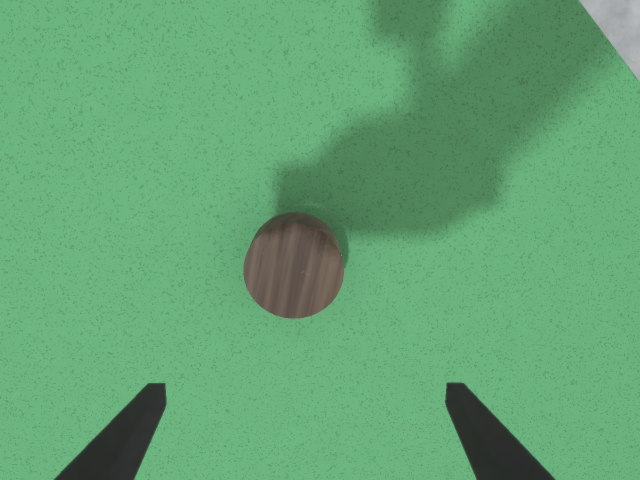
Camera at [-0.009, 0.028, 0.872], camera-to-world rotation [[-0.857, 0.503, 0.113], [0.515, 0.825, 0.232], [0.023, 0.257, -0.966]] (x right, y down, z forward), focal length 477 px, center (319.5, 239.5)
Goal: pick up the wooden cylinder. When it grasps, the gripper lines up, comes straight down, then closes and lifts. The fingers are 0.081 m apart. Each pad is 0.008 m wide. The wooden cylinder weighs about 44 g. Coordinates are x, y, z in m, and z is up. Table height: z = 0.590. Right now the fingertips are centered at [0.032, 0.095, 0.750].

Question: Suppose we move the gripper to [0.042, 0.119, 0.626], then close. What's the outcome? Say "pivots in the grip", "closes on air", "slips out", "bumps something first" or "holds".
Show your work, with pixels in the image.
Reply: Open fingertips: [240, 307] and [386, 307]
Their height above the table: 0.036 m
Way in: clear.
Between the pads: nothing. They close 0.007 m short of it.
Answer: closes on air
